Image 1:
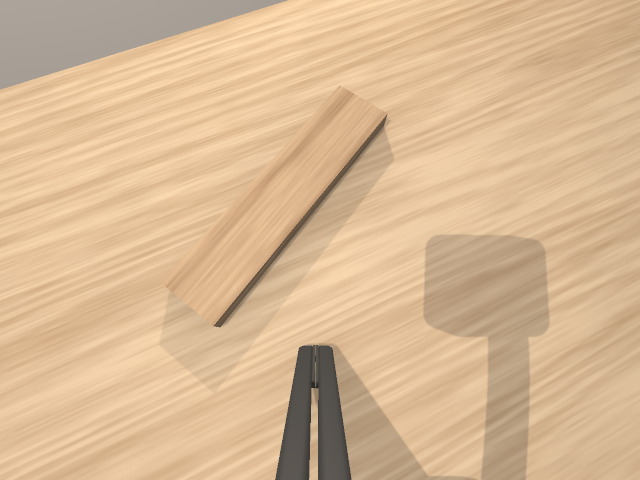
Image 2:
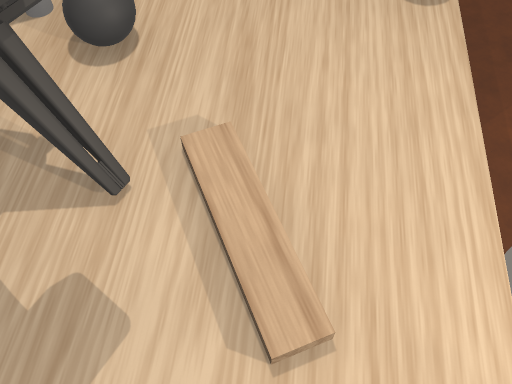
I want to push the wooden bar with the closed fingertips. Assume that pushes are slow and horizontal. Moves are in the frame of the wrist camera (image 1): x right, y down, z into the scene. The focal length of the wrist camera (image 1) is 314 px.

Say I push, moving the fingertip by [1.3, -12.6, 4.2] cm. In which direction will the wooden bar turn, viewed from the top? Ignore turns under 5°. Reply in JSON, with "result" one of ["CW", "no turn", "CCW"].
{"result": "CCW"}

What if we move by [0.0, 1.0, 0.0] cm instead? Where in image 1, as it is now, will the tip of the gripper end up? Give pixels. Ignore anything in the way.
[315, 366]

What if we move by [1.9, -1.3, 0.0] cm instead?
[352, 323]

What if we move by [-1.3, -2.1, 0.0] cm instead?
[291, 307]

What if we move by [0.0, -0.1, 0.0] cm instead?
[315, 346]

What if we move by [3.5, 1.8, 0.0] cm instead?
[383, 382]

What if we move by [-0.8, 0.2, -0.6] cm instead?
[299, 356]
